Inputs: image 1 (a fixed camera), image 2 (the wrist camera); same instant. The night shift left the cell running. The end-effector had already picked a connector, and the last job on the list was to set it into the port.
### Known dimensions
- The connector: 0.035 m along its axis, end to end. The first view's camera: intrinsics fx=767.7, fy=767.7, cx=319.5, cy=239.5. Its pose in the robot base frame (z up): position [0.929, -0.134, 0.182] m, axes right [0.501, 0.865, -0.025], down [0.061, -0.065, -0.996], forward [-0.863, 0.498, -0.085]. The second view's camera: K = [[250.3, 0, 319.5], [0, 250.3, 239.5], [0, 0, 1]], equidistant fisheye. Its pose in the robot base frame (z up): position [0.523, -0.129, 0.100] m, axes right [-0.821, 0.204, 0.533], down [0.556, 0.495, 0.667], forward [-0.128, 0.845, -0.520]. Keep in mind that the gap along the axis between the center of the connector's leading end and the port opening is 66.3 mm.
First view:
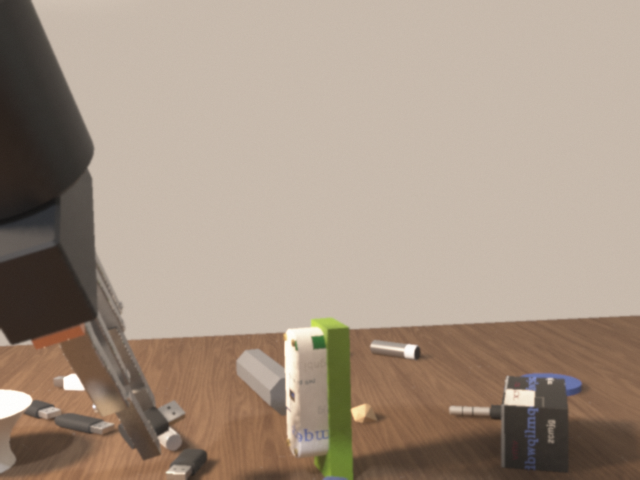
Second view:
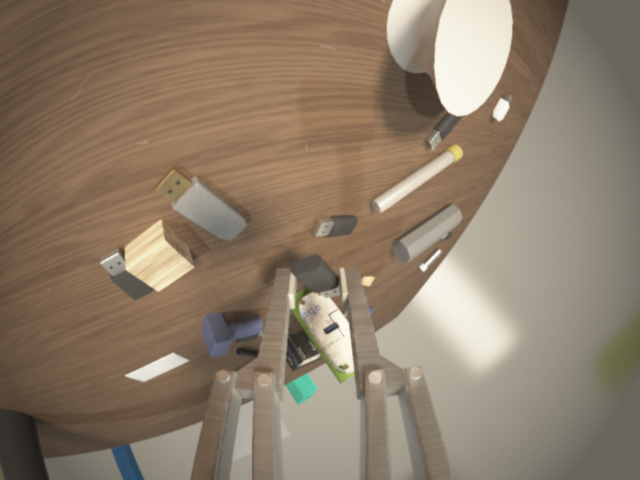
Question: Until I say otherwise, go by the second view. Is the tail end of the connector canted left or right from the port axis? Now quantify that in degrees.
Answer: Left, 26 deg
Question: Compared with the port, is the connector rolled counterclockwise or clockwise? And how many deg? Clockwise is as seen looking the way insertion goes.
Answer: Clockwise, 31 deg
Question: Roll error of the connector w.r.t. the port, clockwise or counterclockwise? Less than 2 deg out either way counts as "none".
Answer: Clockwise
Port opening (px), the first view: (292, 395)
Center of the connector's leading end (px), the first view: (179, 408)
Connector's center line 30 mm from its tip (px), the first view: (133, 433)
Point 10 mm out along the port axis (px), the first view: (275, 397)
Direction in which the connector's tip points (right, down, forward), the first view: [0.75, -0.32, 0.58]
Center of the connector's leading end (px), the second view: (334, 293)
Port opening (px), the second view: (331, 328)
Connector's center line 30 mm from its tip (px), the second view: (309, 269)
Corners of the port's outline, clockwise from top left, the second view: (323, 329), (336, 321), (339, 326), (326, 334)
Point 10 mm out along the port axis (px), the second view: (331, 324)
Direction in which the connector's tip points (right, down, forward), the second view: [0.45, 0.56, 0.70]
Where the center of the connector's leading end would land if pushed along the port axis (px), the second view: (331, 327)
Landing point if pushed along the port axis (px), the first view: (291, 396)
